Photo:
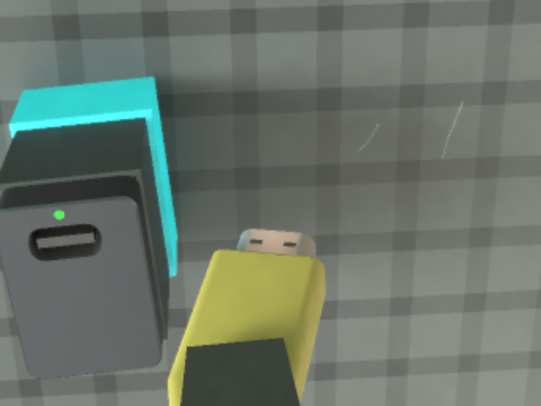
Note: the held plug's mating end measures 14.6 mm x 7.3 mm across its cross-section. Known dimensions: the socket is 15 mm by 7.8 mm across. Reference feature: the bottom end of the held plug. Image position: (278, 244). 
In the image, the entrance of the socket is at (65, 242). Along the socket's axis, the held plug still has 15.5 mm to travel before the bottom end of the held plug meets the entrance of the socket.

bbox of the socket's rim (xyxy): [27, 223, 102, 261]
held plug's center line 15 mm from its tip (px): (261, 300)
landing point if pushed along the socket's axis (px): (272, 206)
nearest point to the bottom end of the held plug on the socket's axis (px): (56, 282)
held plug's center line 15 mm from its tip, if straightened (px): (285, 286)

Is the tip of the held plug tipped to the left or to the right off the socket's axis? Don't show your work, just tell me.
right

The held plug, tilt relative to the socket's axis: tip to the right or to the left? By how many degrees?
right, 15°

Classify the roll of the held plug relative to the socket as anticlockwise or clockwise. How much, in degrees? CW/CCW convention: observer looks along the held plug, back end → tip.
clockwise, 1°

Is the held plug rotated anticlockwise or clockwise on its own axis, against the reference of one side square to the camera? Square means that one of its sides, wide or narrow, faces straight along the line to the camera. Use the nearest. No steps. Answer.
anticlockwise

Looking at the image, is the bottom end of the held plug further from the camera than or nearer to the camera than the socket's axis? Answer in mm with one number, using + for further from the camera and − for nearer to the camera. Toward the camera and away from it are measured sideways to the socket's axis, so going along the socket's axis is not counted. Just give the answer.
-10

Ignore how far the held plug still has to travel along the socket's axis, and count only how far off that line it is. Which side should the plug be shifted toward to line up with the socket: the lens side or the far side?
the far side

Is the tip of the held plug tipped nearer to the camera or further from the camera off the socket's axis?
nearer

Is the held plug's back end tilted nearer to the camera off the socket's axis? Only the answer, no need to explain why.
no
